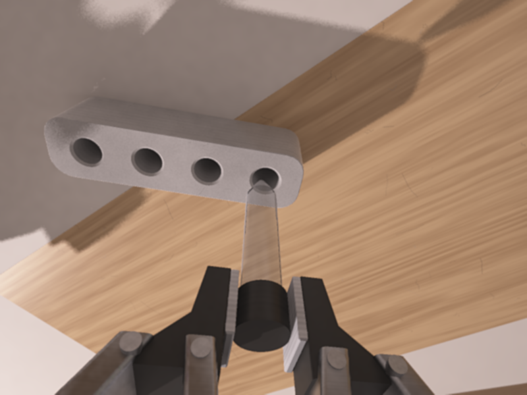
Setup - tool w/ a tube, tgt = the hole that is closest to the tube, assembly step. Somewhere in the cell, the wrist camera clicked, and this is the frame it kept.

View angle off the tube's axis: 33 deg
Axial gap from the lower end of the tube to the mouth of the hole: 8.9 mm
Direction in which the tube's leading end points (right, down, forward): [-0.01, -0.58, 0.81]
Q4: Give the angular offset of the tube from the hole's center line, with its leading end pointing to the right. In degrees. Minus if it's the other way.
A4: -2
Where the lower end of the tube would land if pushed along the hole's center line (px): (262, 174)
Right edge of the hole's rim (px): (279, 181)
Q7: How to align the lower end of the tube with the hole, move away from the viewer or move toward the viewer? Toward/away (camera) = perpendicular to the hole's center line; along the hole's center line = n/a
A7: Away
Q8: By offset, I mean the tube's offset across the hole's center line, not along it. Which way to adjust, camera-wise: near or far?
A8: Far.
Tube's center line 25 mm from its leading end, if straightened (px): (258, 213)
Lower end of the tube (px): (261, 182)
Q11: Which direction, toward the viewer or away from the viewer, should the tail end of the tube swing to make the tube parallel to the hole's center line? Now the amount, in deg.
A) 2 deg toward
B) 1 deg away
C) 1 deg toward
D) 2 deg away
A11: A
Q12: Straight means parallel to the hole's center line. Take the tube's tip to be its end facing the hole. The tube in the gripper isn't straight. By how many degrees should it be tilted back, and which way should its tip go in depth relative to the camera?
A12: 2°, tip away from the camera
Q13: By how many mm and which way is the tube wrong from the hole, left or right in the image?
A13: 2.0 mm left
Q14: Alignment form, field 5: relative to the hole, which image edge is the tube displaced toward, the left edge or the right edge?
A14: Left edge
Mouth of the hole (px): (265, 180)
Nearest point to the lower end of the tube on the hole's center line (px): (264, 190)
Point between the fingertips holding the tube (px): (261, 290)
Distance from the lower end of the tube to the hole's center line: 4.3 mm
